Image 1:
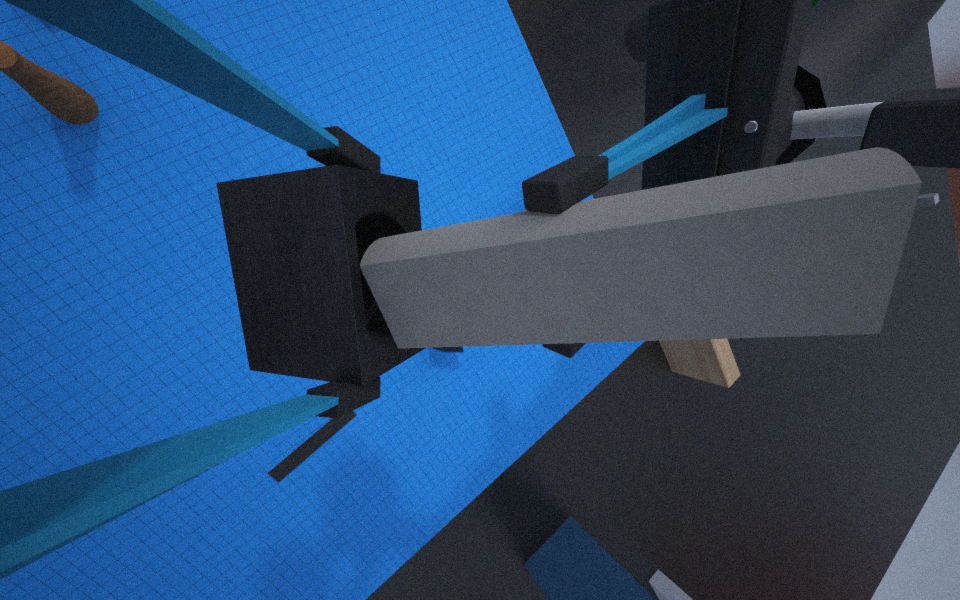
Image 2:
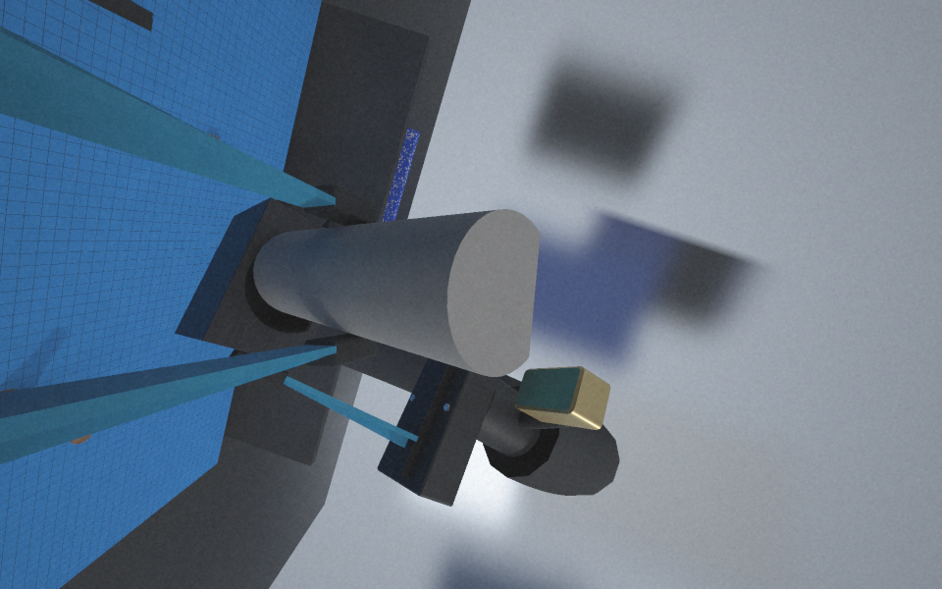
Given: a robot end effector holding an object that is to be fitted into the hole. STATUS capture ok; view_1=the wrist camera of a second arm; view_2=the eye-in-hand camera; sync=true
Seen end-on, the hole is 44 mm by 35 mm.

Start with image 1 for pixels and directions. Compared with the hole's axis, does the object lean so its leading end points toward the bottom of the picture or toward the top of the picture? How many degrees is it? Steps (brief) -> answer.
Leading end at (396, 292)
50 mm back along its center line: (525, 279)
If it were straight, that would be at (526, 295)
The difference has a component of 16.2 px toward the top of the picture
At about 3.12 px/mm, that's 16.2 / 3.12 = 5.2 mm
Its tail end leans asin(5.2 / 50) = 6° that way, so its leading end points toward the bottom of the picture
Answer: 6° down
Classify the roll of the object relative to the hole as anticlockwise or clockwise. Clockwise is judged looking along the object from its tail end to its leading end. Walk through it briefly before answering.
Across its leading end, its midline runs from (374, 241) to (416, 337)
Matched to the hole, that would run from (386, 237) to (406, 345)
So it's rolled about 20° anticlockwise
Answer: anticlockwise
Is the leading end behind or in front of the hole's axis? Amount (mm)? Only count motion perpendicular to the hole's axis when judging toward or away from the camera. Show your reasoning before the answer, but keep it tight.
Image 1: leading end at (396, 292), hole at (386, 274)
Image 2: leading end at (300, 273), hole at (296, 287)
Let g be the gap along the axis, d the offset away from image 1's camera, and s the offset downward in image 1
s ≈ 6.7 mm
In image 1 it looks 3.6 mm out along the axis: 0.8 g + 0.6 d - 0.02 s = 3.6
In image 2 it looks 2.3 mm out along the axis: 0.39 g - 0.74 d + 0.54 s = 2.3
Solving: g = 2.4 mm, d = 3.0 mm
Answer: 3.0 mm behind
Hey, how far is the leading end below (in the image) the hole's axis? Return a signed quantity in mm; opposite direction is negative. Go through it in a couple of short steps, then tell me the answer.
Leading end at (396, 292), hole at (386, 274)
Gap along the axis ≈ 2.4 mm
Pushed straight in, it lands at (391, 292)
Its miss has a component of 18.1 px toward the bottom of the picture
Scale that way ≈ 2.68 px/mm
Offset = 18.1 / 2.68 = 6.8 mm
Answer: 6.8
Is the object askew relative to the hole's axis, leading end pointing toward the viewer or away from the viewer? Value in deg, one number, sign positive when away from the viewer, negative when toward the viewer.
1
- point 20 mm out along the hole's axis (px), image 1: (434, 274)
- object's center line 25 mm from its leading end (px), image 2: (321, 275)
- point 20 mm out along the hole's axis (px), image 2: (314, 286)
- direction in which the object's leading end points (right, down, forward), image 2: [-0.72, -0.08, 0.68]
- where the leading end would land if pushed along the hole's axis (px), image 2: (298, 273)
